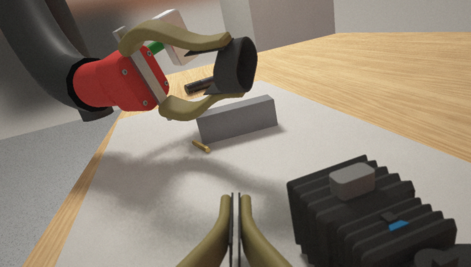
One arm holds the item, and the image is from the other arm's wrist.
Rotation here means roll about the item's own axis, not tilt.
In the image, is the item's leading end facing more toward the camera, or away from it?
toward
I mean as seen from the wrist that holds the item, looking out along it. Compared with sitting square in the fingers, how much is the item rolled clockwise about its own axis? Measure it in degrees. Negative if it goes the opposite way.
28
